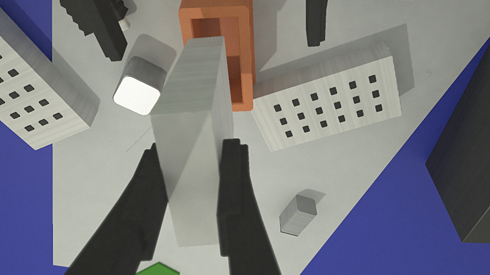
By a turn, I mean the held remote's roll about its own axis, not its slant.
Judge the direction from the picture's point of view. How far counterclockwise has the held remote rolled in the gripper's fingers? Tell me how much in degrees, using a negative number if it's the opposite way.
+2
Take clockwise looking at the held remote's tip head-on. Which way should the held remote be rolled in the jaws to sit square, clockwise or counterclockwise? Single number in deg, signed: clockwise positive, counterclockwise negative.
-2
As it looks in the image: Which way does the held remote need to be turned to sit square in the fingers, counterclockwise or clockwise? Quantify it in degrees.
2° clockwise
